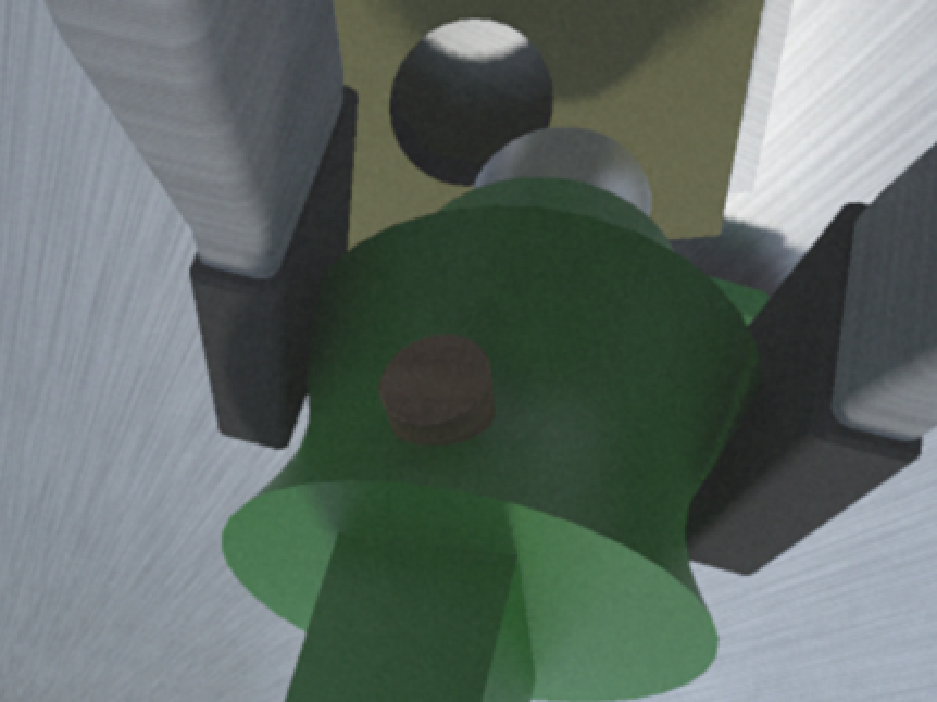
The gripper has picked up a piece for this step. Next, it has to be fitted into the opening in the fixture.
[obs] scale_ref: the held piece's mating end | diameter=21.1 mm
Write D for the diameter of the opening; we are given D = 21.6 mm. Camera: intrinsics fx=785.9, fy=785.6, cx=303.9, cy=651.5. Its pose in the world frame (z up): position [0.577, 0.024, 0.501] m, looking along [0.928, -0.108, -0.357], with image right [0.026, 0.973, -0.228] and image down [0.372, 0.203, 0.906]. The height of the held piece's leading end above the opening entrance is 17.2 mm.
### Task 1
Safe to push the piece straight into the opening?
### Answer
Not yet. Tilt the piece's tail end 4° to the right and 4° toward the viewer, pivoting on its tip. Shift the piece 13.4 mm to the left and 1.2 mm away from the viewer. Then guide it straight in.
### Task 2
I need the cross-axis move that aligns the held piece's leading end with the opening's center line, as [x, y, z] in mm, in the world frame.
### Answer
[1.6, -13.3, 0.0]
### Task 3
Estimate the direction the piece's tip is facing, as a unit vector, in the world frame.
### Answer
[-0.08, 0.07, -0.99]
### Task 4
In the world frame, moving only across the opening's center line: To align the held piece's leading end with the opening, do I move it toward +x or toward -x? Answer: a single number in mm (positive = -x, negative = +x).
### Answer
-1.6
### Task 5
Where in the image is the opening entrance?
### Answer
(469, 110)
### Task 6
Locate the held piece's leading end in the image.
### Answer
(558, 205)
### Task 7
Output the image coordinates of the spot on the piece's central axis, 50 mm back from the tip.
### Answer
(461, 571)
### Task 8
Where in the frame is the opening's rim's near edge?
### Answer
(481, 20)
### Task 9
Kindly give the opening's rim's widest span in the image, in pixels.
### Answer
169 px
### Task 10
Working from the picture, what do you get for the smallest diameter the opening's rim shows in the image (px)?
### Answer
161 px
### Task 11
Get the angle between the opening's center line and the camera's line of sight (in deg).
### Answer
33°
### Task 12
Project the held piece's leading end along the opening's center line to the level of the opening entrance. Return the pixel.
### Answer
(574, 111)
